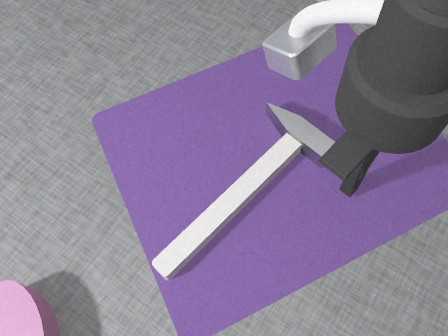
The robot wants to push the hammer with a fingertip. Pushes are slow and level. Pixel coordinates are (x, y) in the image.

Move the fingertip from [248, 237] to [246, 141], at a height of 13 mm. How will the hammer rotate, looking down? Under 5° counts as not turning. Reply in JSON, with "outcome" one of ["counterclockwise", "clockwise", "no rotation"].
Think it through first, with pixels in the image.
In the image, it goes mostly up.
The center of mass is at [294, 144].
The push's line passes left of the center of mass.
Pushing up, left of the center of mass, turns it clockwise.
Answer: {"outcome": "clockwise"}
